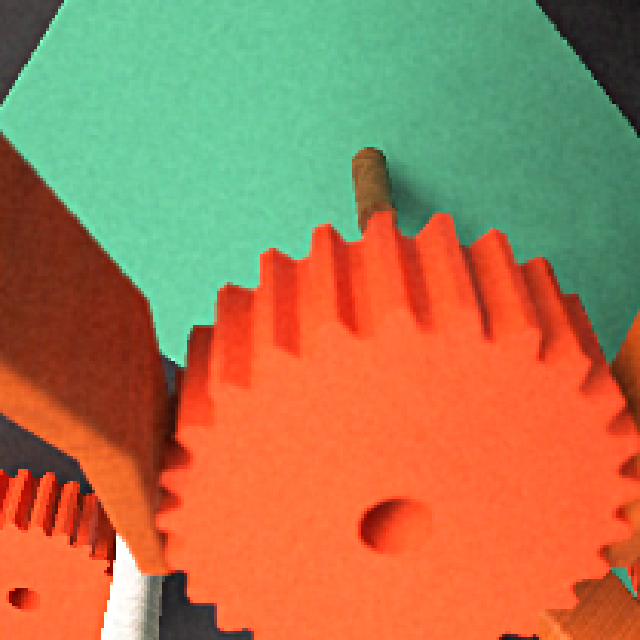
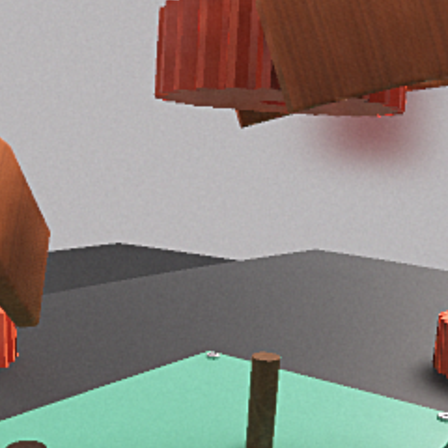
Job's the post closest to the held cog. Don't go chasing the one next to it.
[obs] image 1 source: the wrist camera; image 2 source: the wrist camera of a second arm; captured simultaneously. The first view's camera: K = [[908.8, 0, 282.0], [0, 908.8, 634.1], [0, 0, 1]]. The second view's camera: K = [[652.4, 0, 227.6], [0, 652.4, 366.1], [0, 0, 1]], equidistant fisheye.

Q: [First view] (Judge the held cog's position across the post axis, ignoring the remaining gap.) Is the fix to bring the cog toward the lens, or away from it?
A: Away from the lens, 0.8 mm.

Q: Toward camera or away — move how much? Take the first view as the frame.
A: 0.8 mm away from the camera.

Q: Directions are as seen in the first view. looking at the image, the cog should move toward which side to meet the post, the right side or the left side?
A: the right side

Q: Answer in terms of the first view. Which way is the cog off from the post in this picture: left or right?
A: left

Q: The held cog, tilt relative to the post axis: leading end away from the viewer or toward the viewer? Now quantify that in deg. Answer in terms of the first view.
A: 0.0°
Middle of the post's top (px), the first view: [378, 222]
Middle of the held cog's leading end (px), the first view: [382, 424]
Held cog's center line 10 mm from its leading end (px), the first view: [389, 477]
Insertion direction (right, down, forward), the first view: [-0.01, -0.76, 0.65]
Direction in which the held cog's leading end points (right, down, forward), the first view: [-0.01, -0.76, 0.65]
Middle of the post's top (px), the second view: [266, 356]
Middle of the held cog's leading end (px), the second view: [279, 103]
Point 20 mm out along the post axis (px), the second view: [272, 263]
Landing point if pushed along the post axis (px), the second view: [263, 351]
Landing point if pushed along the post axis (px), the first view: [356, 221]
